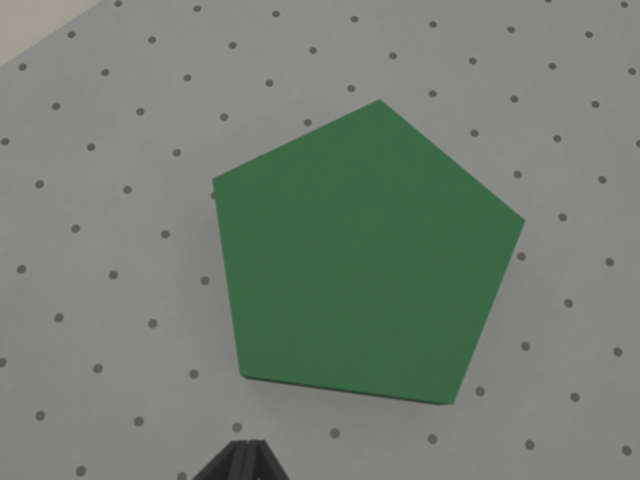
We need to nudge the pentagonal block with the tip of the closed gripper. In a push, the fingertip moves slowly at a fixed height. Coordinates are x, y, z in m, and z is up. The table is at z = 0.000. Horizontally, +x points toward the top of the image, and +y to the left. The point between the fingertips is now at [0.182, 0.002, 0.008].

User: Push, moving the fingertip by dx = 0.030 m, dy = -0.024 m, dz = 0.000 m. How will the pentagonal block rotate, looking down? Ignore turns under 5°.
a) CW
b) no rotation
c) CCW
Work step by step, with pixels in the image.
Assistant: The push goes from [248, 455] to [379, 294].
In the image, it goes mostly up.
The center of mass is at [359, 256].
The push's line passes right of the center of mass.
Pushing up, right of the center of mass, turns it counterclockwise.
Answer: c
